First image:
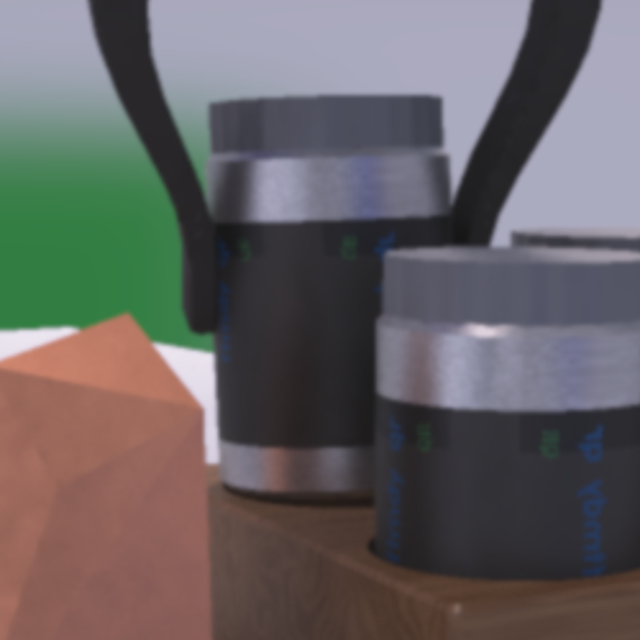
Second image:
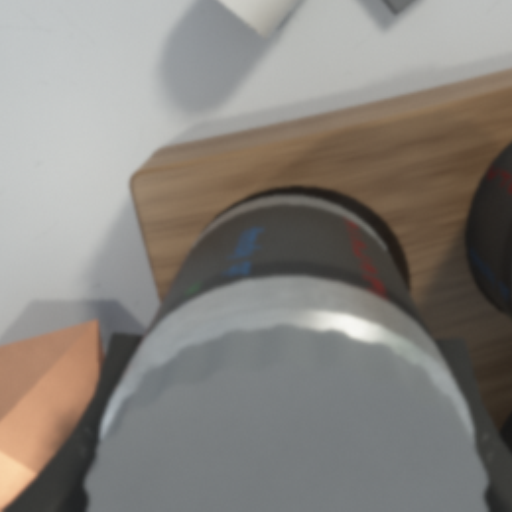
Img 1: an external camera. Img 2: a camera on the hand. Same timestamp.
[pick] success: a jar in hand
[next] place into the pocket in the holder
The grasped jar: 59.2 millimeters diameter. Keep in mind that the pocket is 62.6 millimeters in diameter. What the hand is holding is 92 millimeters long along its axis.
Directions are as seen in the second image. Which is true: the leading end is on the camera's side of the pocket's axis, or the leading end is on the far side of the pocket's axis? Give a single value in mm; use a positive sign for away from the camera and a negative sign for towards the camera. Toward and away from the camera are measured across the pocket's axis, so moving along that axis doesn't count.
+0.2
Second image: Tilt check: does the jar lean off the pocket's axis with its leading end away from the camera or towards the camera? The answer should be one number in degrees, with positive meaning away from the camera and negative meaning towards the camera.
+2
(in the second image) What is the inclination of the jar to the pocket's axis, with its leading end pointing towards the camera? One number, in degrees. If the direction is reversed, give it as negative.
-2
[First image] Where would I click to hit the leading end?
[341, 478]
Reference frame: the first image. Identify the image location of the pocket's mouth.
[350, 483]
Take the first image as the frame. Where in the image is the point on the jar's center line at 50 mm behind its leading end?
[332, 275]
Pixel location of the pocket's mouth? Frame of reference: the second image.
[296, 296]
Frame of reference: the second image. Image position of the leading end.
[287, 299]
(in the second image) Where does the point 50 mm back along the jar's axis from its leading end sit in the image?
[287, 390]
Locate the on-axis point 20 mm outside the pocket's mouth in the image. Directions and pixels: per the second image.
[300, 327]
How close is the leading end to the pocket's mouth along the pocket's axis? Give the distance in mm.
1.3 mm
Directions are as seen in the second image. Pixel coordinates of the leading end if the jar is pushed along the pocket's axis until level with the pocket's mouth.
[287, 297]
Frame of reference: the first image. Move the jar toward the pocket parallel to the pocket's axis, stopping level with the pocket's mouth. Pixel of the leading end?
[341, 483]
